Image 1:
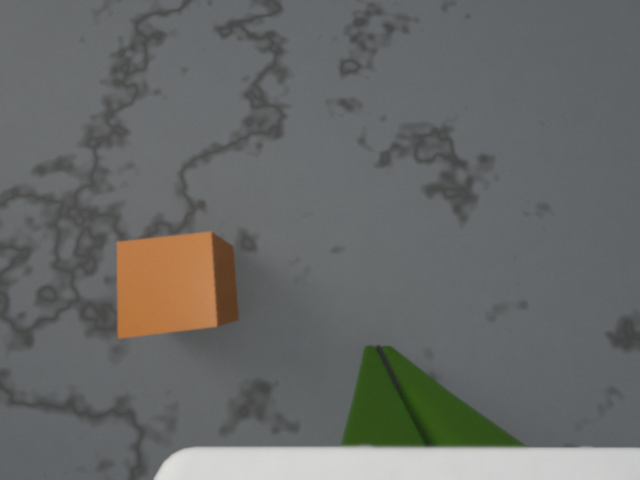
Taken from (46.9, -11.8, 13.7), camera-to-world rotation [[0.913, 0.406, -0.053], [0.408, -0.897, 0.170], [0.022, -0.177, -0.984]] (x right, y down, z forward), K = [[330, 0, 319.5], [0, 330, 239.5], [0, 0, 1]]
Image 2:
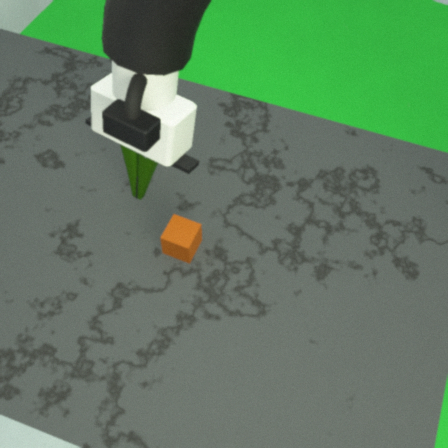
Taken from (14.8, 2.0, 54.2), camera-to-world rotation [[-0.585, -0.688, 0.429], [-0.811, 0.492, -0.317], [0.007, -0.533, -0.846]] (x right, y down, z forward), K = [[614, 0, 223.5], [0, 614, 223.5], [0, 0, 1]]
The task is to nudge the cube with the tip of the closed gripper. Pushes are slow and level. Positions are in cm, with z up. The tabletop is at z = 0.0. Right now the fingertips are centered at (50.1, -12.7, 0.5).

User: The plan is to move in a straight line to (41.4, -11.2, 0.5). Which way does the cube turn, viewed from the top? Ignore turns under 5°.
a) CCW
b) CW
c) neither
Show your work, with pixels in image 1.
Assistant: The push goes from (377, 354) to (194, 229).
In image 1, it goes mostly left.
The center of mass is at (184, 285). Projected to the push's height, it's at (194, 286).
The push's line passes above the center of mass.
Pushing left, above the center of mass, turns it counterclockwise.
Answer: a
